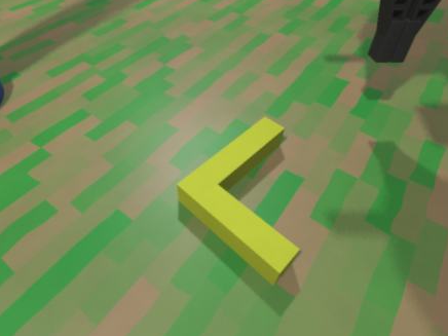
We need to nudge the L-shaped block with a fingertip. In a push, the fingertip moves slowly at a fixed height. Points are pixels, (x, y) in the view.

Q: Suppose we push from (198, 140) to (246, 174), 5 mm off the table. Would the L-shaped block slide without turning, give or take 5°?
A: No.
